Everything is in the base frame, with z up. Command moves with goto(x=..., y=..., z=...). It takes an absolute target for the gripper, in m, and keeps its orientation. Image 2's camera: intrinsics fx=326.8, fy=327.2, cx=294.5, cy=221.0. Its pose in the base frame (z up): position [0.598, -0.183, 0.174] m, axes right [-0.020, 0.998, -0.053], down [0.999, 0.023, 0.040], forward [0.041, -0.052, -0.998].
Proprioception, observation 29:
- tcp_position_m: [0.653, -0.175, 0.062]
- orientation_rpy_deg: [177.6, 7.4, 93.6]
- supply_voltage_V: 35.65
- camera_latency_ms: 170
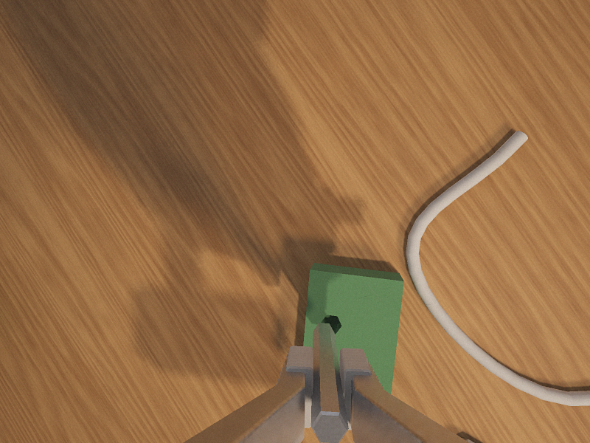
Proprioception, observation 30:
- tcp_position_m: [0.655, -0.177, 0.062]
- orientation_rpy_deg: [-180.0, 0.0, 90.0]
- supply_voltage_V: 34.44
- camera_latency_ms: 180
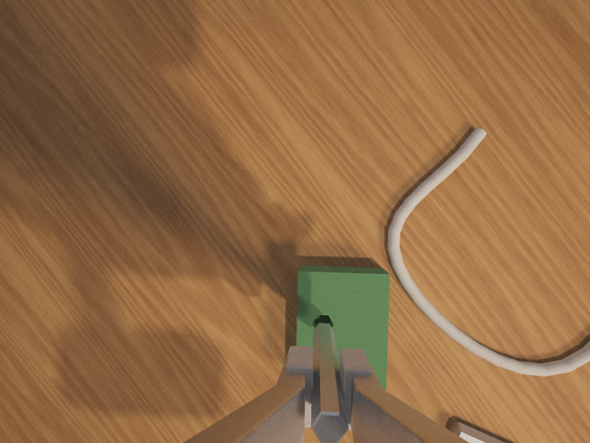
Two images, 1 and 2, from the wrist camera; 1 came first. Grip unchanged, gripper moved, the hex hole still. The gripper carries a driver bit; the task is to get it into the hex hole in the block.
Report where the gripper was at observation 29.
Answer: [0.653, -0.175, 0.062]
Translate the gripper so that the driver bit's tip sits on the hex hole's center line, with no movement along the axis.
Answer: goto(x=0.655, y=-0.177, z=0.062)
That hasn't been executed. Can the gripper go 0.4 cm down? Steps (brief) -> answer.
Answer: Now at [0.655, -0.177, 0.062]
Move by [0.000, 0.000, -0.004]
x: 0.655 + 0.000 = 0.655
y: -0.177 + 0.000 = -0.177
z: 0.062 - 0.004 = 0.058
=> goto(x=0.655, y=-0.177, z=0.058)
